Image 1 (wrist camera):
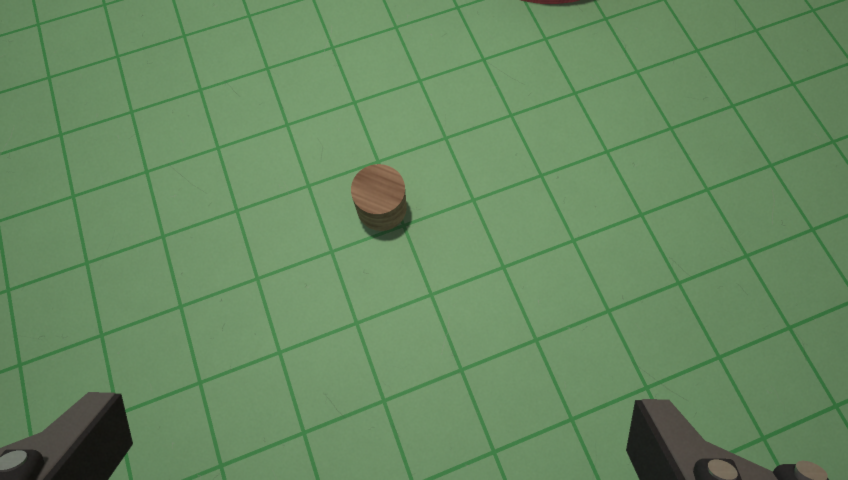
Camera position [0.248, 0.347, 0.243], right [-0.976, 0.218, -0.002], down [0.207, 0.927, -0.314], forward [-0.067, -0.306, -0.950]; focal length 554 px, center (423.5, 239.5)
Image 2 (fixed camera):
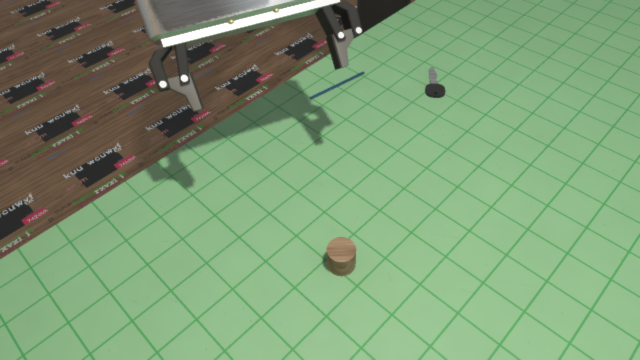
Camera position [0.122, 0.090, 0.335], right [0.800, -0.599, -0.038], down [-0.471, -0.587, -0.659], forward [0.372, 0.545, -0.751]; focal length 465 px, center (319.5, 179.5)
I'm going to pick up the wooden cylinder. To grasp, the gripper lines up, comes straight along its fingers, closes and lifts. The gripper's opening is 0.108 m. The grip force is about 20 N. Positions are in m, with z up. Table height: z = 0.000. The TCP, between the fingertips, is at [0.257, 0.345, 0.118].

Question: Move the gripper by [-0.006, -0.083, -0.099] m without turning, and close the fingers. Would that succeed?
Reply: No.

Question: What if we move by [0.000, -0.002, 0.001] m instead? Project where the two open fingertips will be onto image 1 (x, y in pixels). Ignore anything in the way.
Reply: [125, 410] and [628, 416]

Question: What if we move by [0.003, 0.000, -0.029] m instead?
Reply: [173, 421] and [581, 426]
